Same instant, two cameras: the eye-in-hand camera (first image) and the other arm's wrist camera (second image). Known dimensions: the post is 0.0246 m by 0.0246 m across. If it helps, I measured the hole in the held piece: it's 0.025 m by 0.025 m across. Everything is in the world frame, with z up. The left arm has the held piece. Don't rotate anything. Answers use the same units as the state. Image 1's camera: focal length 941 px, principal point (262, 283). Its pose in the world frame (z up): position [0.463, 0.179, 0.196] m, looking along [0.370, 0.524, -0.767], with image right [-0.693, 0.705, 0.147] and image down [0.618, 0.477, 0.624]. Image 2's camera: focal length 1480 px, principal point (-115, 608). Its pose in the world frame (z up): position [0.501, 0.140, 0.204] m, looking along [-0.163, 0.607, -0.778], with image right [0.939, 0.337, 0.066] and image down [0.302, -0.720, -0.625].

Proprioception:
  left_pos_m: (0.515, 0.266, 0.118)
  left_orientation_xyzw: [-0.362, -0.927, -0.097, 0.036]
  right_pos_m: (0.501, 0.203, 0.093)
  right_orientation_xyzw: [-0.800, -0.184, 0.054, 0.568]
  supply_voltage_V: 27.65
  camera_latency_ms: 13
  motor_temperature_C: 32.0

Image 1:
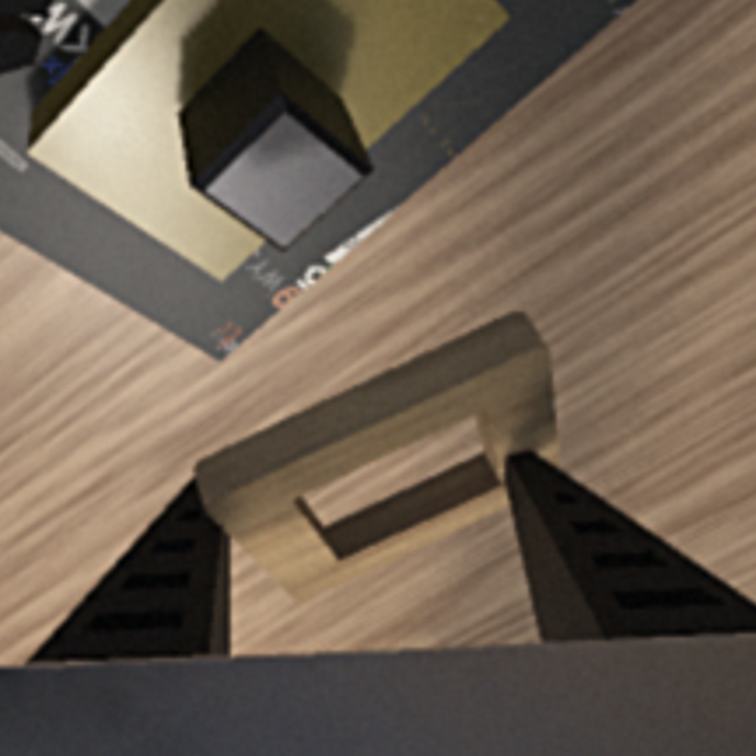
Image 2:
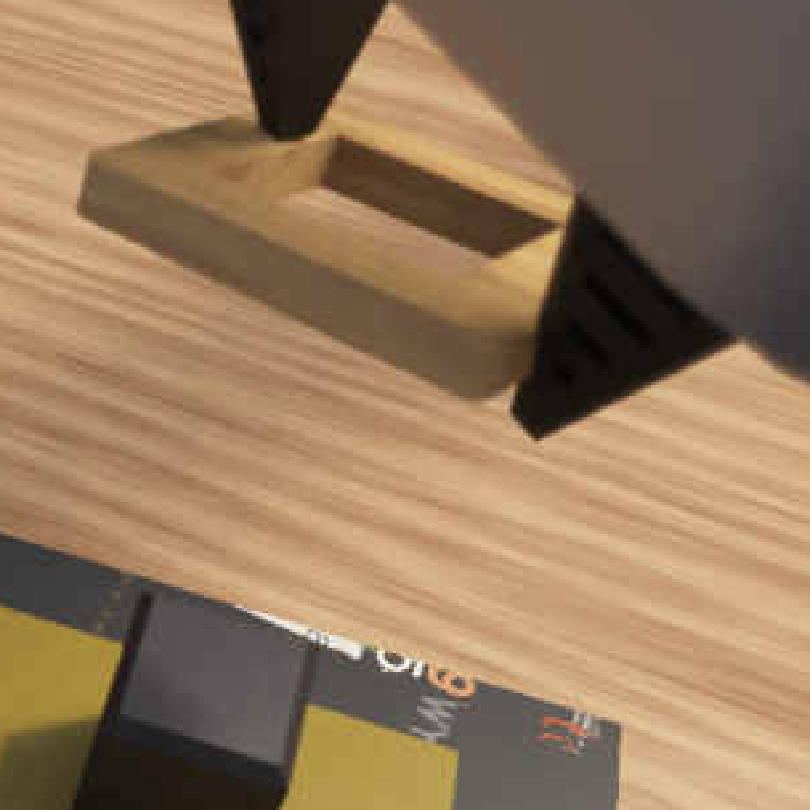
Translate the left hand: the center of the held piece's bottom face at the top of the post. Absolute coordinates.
(0.516, 0.263, 0.054)
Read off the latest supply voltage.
27.65 V
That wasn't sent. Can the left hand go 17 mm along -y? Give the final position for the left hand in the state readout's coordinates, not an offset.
(0.515, 0.249, 0.118)
